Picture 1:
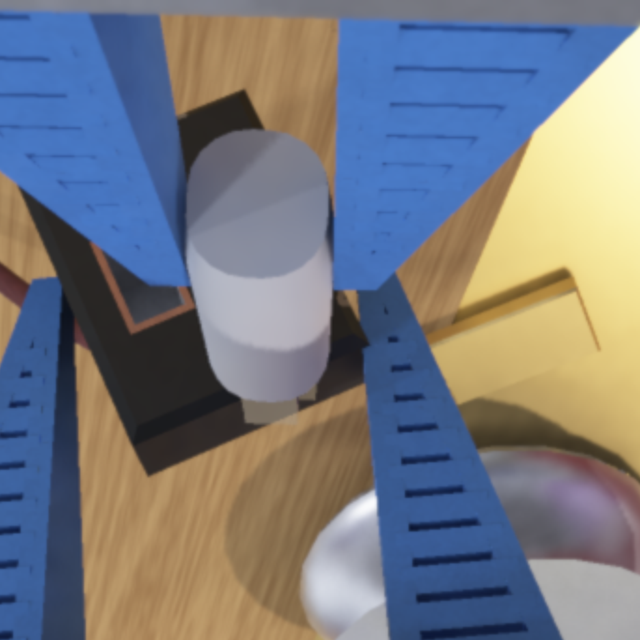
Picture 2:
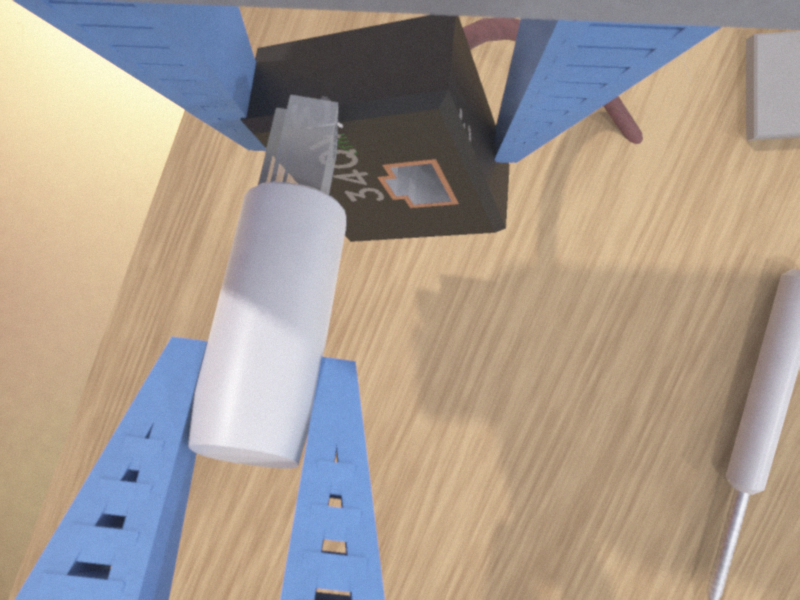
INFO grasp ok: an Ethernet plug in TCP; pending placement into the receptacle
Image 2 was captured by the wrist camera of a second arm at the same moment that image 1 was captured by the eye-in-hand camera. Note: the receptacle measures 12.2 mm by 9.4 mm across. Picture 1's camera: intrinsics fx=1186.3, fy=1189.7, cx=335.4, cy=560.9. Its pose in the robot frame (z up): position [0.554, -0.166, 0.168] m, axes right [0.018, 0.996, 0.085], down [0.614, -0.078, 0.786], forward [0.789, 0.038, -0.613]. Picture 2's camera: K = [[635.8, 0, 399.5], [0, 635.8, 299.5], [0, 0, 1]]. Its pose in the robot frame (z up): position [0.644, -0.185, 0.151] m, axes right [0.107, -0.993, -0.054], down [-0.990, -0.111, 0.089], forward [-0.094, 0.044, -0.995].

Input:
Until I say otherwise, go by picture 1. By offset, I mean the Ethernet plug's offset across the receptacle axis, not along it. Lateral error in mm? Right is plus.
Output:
13.3 mm
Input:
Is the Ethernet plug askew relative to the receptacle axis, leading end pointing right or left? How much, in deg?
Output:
0°
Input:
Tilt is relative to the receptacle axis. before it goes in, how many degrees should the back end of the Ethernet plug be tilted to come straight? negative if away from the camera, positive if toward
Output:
-2°
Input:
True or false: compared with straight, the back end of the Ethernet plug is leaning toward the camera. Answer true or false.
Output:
true
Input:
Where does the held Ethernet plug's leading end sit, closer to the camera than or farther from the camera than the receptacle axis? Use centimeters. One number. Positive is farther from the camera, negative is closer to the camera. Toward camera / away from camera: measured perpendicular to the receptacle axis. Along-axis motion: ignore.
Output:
-1.88
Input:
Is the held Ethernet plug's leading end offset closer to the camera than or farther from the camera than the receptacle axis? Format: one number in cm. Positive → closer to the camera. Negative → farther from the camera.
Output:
+1.88
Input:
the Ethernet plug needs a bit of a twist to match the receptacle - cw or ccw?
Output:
ccw
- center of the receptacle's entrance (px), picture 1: (142, 274)
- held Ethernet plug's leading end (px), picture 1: (273, 380)
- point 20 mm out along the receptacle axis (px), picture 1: (116, 198)
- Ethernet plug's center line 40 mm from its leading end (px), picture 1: (261, 244)
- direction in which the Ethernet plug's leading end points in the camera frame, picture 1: [-0.02, 0.17, 0.98]
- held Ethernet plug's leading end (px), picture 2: (315, 123)
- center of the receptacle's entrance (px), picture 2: (422, 185)
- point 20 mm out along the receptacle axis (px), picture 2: (409, 293)
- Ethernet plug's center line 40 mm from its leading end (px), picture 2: (259, 388)
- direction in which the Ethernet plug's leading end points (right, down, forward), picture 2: [0.12, -0.92, 0.38]
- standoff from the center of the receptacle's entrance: 0.14 cm
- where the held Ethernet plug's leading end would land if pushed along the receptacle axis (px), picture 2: (316, 115)
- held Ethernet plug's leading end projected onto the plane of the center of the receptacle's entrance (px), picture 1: (273, 384)
